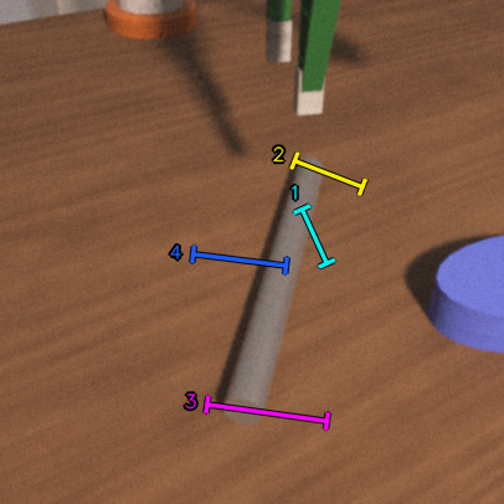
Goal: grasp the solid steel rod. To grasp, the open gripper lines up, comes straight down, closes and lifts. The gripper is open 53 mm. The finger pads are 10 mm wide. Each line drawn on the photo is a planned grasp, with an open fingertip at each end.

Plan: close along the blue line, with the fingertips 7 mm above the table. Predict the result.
A finger hits the solid steel rod on the way in.
